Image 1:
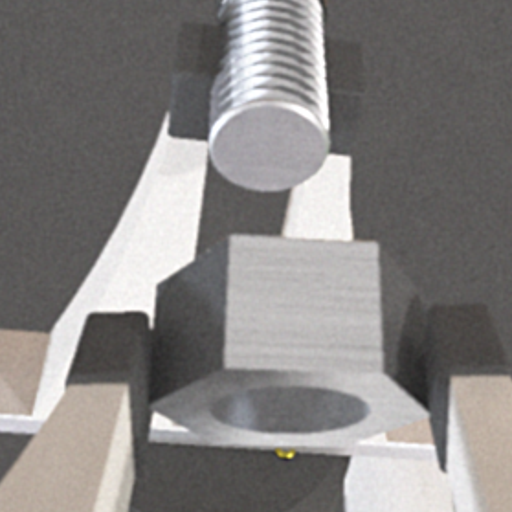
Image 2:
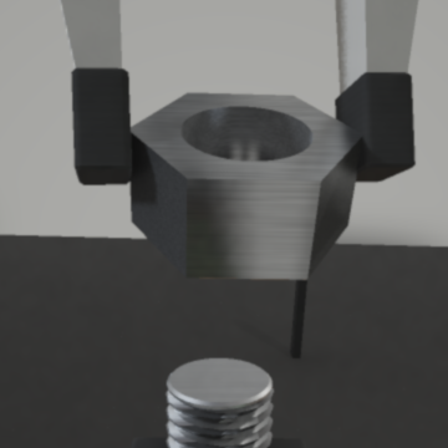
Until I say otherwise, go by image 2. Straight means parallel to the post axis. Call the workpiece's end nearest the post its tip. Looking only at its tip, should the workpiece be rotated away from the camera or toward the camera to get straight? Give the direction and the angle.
Toward the camera, 18°
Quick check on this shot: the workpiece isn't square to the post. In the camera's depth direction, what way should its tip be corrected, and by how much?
Toward the camera, 18°
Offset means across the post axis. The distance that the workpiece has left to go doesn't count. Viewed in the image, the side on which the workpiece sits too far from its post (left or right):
Right
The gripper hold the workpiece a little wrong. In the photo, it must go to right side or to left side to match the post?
Left side
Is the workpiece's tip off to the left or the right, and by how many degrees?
The left, 2°
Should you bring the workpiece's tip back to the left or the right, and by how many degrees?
The right, 2°
